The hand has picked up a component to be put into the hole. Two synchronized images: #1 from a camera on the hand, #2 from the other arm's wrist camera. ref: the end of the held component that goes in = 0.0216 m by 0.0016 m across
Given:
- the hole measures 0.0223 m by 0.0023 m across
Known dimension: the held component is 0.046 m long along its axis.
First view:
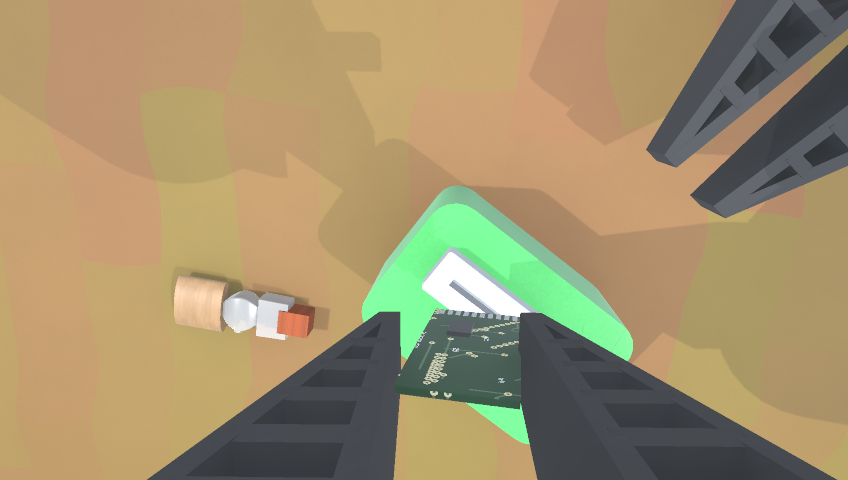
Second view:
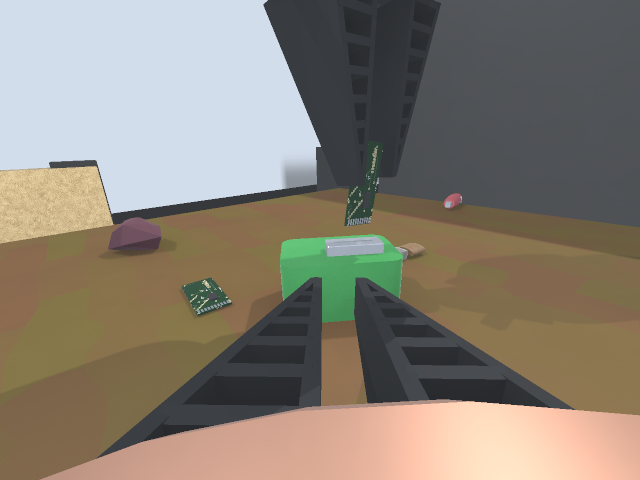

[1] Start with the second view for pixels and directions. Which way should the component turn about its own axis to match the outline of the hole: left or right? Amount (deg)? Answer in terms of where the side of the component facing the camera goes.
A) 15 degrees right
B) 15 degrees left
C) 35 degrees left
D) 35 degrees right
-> C

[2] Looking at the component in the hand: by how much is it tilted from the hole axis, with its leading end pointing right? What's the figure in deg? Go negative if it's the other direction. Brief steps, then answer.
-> Leading end at (357, 224)
30 mm back along its center line: (365, 172)
If it were straight, that would be at (358, 171)
The difference has a component of 7.1 px right
At about 1.83 px/mm, that's 7.1 / 1.83 = 3.9 mm
Its rear end leans asin(3.9 / 30) = 7° that way, so its leading end points left
Answer: -7

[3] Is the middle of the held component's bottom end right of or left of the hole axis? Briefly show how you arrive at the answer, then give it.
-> Leading end at (357, 224), hole at (353, 241)
Gap along the axis ≈ 10.4 mm
Pushed straight in, it lands at (357, 241)
Its miss has a component of 3.9 px right
Scale that way ≈ 1.69 px/mm
Offset = 3.9 / 1.69 = 2.3 mm
Answer: right

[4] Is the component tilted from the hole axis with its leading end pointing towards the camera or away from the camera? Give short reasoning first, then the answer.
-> If it were straight, the component would be seen about 74° from end-on
It's seen about 76° from end-on
Its rear end leans 76 - 74 = 2° away from the camera, so its leading end points towards the camera
Answer: towards

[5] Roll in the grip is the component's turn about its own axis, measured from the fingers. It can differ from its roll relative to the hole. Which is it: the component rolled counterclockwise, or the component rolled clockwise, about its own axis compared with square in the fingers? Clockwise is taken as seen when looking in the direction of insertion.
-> clockwise
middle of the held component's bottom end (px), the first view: (478, 315)
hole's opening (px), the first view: (483, 306)
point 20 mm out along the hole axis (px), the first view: (486, 337)
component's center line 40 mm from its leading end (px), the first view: (459, 381)
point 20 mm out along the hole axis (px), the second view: (354, 208)
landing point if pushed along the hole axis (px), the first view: (477, 301)
